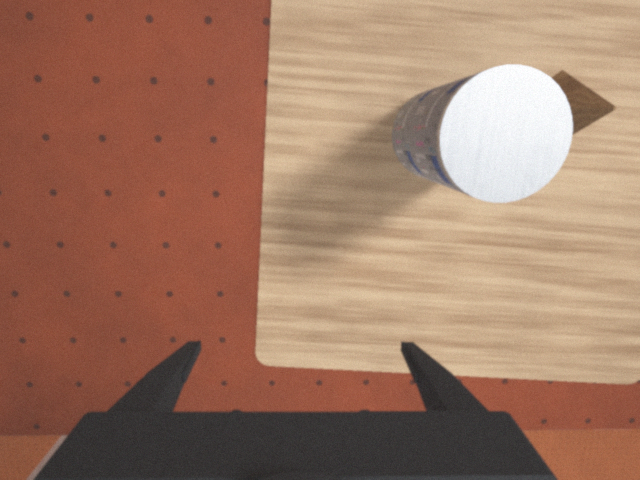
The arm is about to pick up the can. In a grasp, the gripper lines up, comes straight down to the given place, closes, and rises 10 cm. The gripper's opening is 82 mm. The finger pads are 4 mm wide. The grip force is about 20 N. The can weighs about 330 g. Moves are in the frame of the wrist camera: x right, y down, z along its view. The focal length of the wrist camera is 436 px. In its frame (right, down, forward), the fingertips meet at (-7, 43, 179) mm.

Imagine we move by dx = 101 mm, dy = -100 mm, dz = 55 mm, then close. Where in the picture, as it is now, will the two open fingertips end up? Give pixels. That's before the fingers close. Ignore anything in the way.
(417, 133) and (567, 136)

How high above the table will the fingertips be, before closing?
101 mm

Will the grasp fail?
No.

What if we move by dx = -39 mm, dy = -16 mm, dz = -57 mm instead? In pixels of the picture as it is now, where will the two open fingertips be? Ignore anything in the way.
(4, 336) and (300, 337)

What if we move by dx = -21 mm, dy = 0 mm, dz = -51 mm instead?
(82, 386) and (361, 387)

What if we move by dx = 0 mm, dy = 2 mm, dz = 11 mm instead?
(208, 342) and (396, 343)

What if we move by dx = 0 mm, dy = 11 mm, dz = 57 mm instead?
(230, 340) and (381, 341)
